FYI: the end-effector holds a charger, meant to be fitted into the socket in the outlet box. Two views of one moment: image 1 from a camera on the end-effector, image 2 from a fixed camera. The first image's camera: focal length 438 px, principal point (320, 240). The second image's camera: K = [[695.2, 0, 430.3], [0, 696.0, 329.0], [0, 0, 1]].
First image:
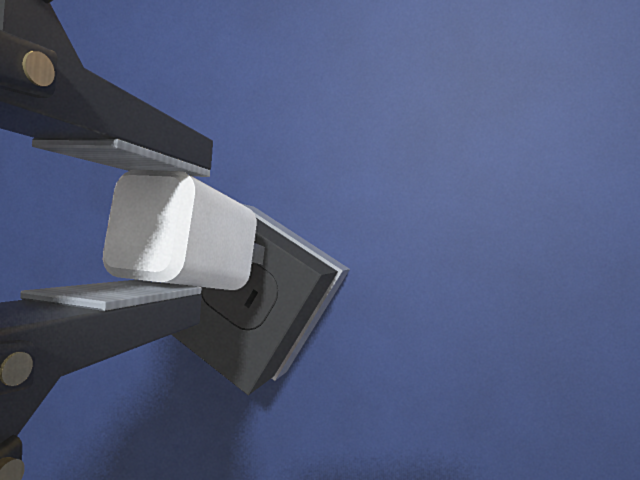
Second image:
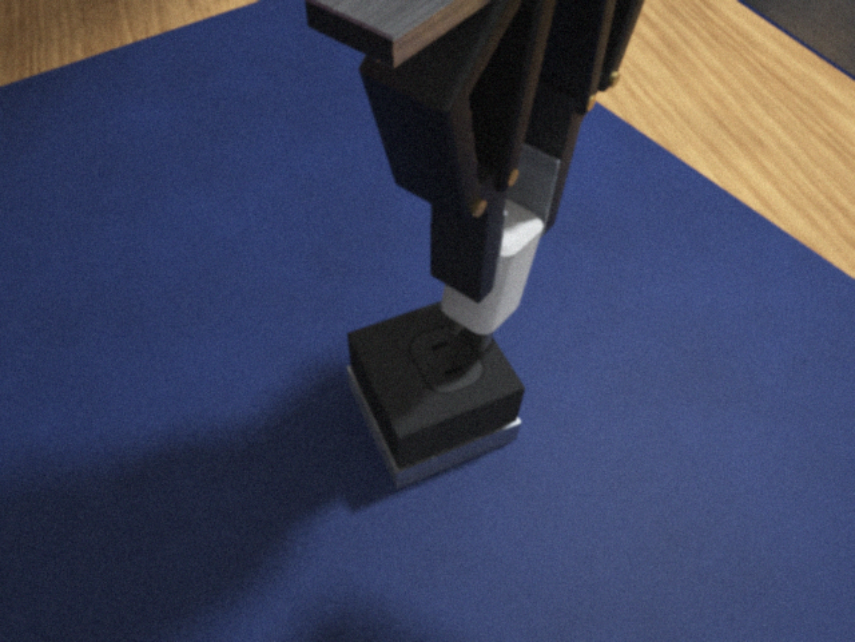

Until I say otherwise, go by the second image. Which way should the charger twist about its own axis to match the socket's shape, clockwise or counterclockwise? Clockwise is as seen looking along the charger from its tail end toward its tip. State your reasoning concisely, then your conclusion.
Across its tip, its midline runs from (456, 330) to (486, 348)
Matched to the socket, that would run from (463, 326) to (479, 352)
So it's rolled about 28° counterclockwise
=> clockwise
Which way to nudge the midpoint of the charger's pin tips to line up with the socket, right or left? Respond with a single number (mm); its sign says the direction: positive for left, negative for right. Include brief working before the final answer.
Tip at (471, 339), socket at (446, 358)
Gap along the axis ≈ 0.6 mm
Pushed straight in, it lands at (471, 340)
Its miss has a component of 22.9 px right
Scale that way ≈ 2.56 px/mm
Offset = 22.9 / 2.56 = 8.9 mm
=> 8.9
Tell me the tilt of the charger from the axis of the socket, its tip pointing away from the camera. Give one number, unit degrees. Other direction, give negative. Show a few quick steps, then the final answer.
If it were straight, the charger would be seen about 36° from end-on
It's seen about 43° from end-on
Its tail end leans 43 - 36 = 7° away from the camera, so its tip points towards the camera
=> -7
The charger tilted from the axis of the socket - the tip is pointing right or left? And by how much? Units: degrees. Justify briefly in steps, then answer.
Tip at (471, 339)
10 mm back along its center line: (475, 322)
If it were straight, that would be at (473, 323)
The difference has a component of 2.1 px right
At about 2.62 px/mm, that's 2.1 / 2.62 = 0.8 mm
Its tail end leans asin(0.8 / 10) = 5° that way, so its tip points left
=> left, 5 deg
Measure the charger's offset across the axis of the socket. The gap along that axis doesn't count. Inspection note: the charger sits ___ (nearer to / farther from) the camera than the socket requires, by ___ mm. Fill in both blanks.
Farther from, 10.0 mm
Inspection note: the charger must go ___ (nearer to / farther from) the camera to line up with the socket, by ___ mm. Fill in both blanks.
Nearer to, 10.0 mm
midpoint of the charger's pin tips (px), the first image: (246, 254)
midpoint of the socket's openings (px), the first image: (237, 289)
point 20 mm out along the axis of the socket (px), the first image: (209, 294)
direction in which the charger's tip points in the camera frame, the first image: [0.25, 0.16, 0.96]
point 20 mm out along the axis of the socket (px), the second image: (448, 327)
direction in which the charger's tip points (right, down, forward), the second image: [-0.12, 0.67, 0.73]
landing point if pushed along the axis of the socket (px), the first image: (246, 254)
